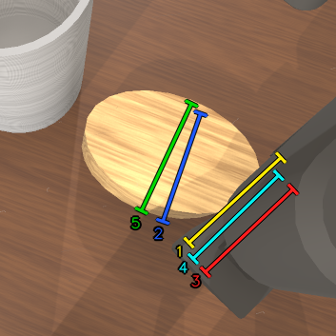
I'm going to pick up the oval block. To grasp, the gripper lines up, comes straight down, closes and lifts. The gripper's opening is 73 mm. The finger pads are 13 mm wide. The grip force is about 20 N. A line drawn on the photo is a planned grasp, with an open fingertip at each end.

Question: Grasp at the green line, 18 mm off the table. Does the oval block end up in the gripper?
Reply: Yes.
